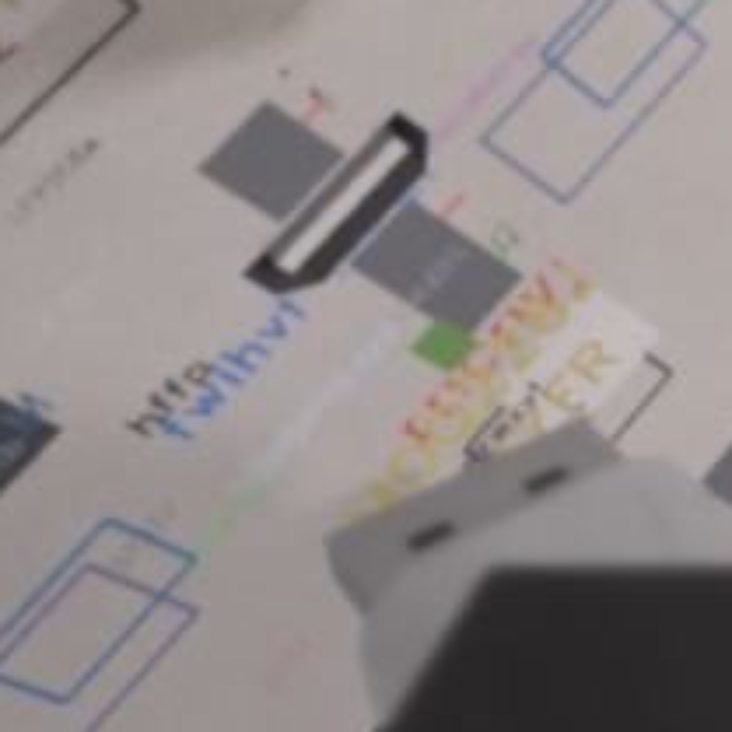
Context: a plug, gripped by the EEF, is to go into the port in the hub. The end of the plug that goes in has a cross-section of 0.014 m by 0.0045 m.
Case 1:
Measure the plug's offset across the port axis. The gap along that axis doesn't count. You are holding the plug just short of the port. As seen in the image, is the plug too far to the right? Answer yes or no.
No
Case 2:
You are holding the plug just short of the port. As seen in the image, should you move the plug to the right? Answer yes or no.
Yes
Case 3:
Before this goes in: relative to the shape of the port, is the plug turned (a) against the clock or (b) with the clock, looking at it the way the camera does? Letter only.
b
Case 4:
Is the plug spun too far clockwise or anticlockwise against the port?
clockwise
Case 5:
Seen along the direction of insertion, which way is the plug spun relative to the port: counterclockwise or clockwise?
It's spun clockwise.
